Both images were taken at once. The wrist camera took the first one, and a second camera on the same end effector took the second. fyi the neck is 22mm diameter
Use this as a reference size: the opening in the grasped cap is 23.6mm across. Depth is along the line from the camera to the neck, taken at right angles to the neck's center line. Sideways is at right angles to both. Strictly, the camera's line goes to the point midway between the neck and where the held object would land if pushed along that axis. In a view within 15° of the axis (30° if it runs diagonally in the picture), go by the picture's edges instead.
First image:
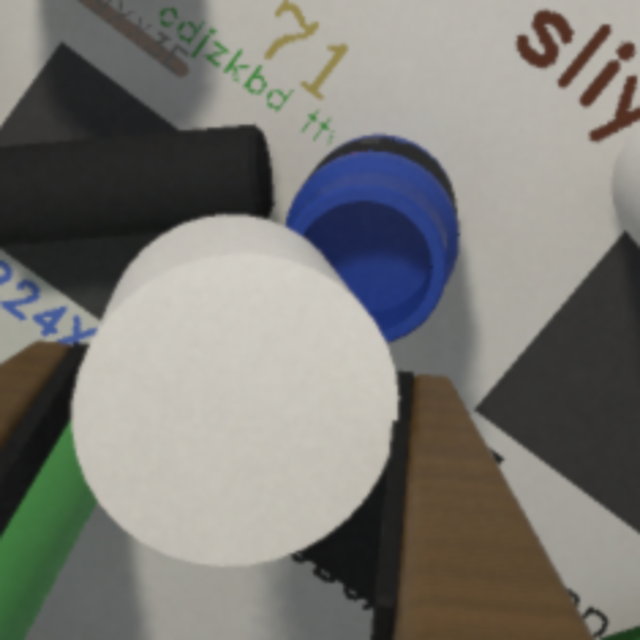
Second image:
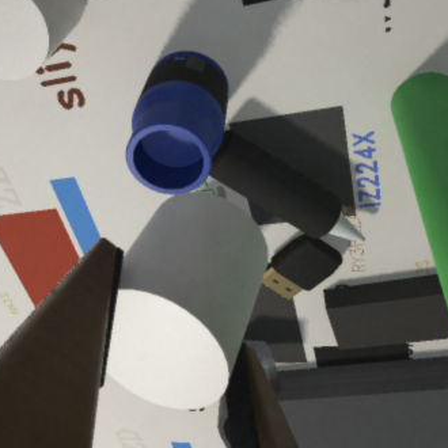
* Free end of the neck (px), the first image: [363, 267]
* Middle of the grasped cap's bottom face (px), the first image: [230, 333]
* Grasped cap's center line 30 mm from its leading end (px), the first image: [240, 411]
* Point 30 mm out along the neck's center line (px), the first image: [343, 339]
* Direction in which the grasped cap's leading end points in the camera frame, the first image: [-0.22, -0.09, 0.97]
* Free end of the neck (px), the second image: [168, 160]
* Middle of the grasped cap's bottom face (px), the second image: [207, 243]
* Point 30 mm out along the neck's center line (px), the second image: [144, 245]
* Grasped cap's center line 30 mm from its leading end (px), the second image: [153, 351]
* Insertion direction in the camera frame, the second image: [0.15, -0.51, 0.85]
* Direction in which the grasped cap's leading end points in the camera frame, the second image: [0.37, -0.42, 0.83]
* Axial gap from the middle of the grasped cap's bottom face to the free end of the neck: 21 mm
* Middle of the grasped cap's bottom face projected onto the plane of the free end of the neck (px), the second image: [215, 185]
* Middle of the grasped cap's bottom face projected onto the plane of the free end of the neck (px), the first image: [261, 284]
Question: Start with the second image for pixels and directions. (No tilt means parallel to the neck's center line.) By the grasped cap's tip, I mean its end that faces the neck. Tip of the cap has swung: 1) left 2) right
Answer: 2
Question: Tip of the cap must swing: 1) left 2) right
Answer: 1
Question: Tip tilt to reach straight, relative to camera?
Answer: 2° toward the camera.
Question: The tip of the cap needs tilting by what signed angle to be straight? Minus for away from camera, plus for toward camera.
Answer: +2°
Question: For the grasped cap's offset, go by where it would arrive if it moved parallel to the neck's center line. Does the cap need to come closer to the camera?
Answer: Yes.
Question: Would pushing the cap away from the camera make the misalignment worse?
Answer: Yes
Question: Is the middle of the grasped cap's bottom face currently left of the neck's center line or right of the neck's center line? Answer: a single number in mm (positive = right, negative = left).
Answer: 13
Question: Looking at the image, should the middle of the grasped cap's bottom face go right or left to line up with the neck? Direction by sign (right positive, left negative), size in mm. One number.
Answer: -13
